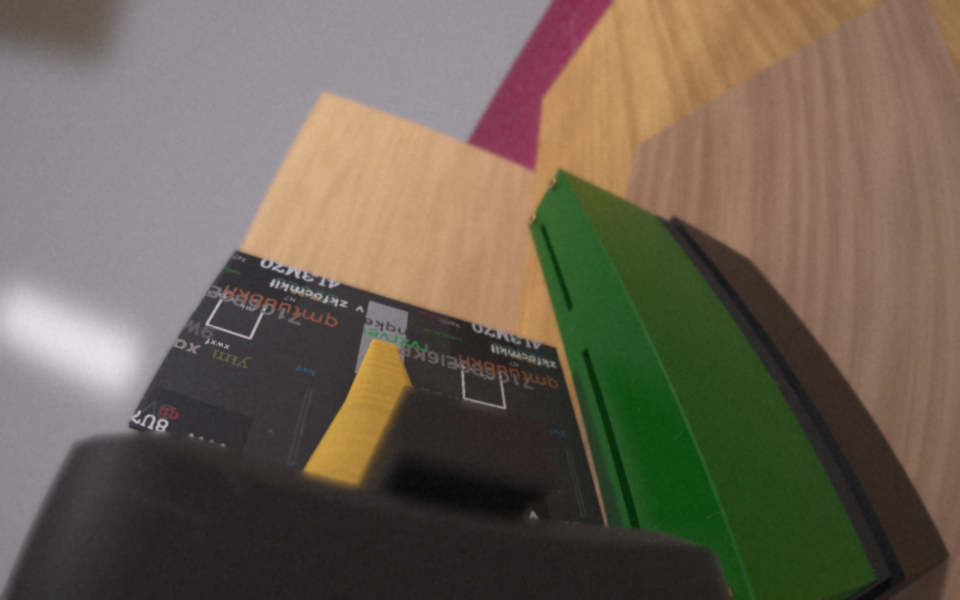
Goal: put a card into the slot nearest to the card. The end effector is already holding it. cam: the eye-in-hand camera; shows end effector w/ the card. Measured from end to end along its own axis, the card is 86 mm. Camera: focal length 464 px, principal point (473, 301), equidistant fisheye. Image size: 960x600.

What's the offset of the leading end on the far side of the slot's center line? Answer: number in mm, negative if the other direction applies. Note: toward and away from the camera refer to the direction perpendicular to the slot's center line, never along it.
2.1
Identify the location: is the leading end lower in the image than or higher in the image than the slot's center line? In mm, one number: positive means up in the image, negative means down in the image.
-0.3
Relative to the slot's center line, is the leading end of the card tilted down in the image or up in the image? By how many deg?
up, 1°
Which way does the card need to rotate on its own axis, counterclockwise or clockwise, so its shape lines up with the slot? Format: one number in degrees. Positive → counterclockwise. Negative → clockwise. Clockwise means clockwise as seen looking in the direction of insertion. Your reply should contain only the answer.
-1
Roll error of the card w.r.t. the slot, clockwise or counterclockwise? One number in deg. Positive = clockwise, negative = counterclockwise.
-1
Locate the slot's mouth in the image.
(607, 431)
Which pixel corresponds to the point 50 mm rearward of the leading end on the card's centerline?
(360, 373)
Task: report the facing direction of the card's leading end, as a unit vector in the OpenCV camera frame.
[0.92, 0.29, 0.27]
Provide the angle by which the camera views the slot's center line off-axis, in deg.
54°
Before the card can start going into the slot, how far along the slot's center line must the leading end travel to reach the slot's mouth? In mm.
7.1 mm
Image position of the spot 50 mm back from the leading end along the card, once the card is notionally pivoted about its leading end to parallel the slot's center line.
(361, 368)
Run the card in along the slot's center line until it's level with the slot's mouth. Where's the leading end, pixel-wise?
(602, 431)
